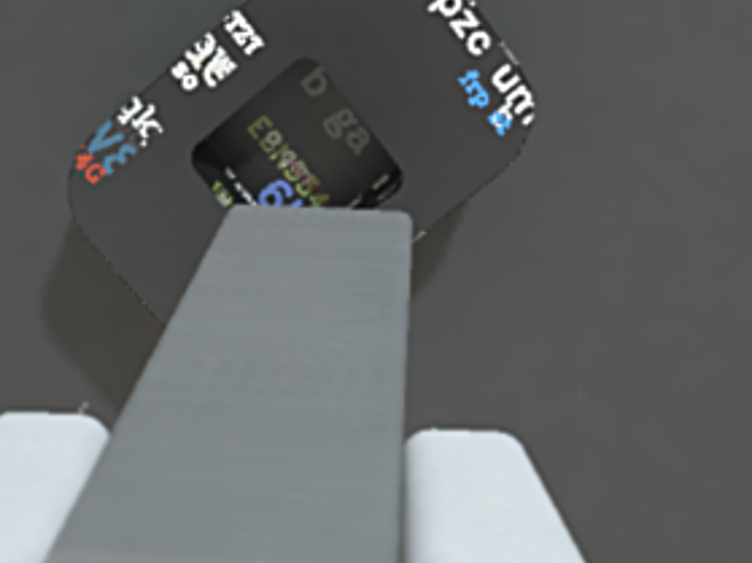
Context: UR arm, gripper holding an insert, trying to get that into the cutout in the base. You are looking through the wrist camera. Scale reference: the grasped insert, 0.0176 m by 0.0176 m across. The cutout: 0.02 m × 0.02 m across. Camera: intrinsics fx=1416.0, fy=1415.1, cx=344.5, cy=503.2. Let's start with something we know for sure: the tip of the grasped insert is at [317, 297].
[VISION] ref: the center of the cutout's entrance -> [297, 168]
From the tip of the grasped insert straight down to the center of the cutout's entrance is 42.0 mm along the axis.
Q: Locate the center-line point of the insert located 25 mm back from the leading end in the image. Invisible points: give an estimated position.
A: [295, 388]
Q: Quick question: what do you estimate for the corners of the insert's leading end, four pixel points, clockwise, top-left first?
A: [227, 203], [413, 212], [403, 386], [227, 377]
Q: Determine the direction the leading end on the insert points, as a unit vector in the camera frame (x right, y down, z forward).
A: [0.05, -0.43, 0.90]
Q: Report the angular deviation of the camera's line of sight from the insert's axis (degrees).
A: 18 deg
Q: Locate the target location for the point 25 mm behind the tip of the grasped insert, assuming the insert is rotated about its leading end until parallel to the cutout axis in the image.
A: [305, 380]
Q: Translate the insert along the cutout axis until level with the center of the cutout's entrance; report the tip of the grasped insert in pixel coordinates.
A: [330, 207]
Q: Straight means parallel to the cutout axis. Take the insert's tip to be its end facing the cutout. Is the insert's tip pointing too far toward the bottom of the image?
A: No
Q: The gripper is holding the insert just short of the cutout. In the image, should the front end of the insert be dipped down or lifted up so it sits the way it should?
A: down
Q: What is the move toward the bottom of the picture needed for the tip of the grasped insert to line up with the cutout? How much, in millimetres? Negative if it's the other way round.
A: -4.7
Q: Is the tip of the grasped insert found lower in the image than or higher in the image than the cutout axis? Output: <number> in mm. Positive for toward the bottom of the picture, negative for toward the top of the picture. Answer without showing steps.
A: 4.7
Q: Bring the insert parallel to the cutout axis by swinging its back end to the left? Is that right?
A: no
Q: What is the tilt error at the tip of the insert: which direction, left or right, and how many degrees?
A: Right, 2°
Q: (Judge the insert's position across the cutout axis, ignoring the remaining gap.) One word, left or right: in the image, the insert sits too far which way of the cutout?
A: right
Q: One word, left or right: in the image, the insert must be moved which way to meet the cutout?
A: left
